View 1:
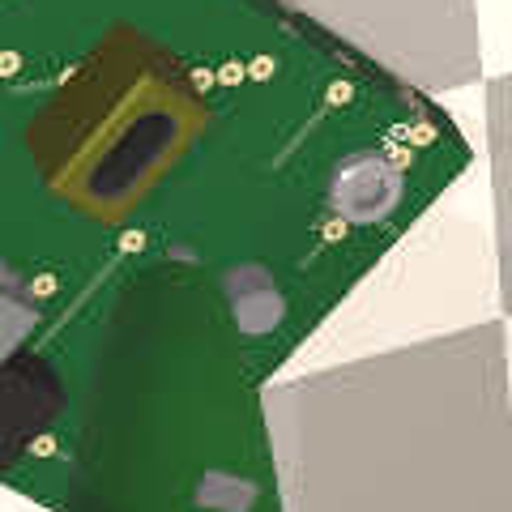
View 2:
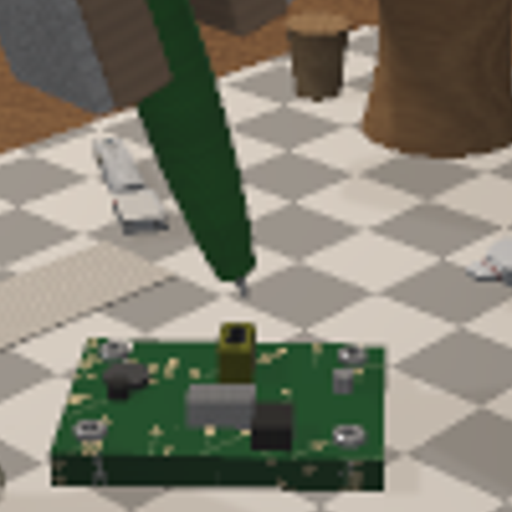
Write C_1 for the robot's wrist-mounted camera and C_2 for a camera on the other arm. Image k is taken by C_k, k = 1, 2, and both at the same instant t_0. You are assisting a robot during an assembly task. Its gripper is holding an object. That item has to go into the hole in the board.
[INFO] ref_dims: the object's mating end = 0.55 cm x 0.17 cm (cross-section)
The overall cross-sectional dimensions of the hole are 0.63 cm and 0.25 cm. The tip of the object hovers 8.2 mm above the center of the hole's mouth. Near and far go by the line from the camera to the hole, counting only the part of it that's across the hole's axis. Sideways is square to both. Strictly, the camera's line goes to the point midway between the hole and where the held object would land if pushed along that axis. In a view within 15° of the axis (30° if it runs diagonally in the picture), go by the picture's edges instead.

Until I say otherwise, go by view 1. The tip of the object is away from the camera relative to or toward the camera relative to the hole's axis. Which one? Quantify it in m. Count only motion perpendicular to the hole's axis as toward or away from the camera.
away, 0.0021 m
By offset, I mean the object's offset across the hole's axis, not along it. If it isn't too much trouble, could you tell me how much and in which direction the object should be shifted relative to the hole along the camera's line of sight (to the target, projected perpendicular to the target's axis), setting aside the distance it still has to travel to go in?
2.1 mm toward the camera
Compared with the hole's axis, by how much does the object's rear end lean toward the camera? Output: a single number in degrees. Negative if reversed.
+8.9
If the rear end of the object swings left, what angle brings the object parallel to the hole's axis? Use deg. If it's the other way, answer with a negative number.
-13.7
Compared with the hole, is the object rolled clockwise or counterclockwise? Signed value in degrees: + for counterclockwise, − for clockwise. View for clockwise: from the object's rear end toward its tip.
+20.1
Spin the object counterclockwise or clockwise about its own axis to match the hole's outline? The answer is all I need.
clockwise
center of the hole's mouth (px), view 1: [131, 156]
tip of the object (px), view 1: [171, 262]
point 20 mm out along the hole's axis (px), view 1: [227, 351]
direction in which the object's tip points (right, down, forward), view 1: [0.00, -0.65, 0.76]
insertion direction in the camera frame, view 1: [-0.28, -0.66, 0.70]
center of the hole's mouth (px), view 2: [236, 335]
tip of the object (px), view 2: [244, 295]
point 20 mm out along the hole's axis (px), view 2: [233, 223]
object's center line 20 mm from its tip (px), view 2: [208, 191]
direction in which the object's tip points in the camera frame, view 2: [0.23, 0.77, 0.59]
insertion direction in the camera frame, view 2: [-0.01, 0.87, 0.49]
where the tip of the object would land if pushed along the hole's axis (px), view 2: [244, 340]
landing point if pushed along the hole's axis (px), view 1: [134, 185]
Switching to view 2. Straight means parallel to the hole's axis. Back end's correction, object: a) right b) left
a
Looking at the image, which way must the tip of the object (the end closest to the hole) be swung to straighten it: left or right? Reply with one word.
left
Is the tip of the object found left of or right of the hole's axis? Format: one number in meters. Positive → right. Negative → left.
+0.0014
